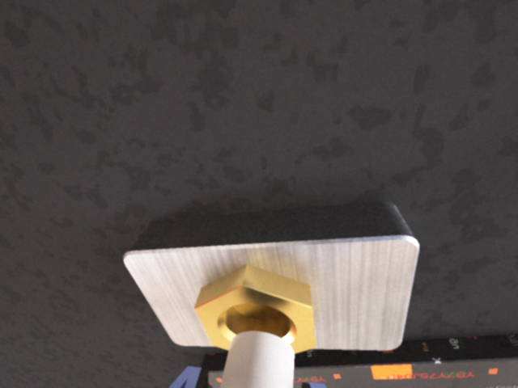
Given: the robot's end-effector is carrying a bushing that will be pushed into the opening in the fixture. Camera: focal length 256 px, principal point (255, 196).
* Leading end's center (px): (261, 349)
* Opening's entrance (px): (256, 328)
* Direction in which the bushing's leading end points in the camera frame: [0.17, -0.53, 0.83]
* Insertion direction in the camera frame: [0.12, -0.53, 0.84]

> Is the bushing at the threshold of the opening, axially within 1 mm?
No
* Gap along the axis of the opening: 10.0 mm
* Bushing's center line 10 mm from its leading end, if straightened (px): (258, 386)
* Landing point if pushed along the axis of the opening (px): (264, 319)

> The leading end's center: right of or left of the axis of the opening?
Right

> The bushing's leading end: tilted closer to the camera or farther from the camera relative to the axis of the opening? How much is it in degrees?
0 degrees

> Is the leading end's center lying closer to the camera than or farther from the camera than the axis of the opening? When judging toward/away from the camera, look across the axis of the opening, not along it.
Closer
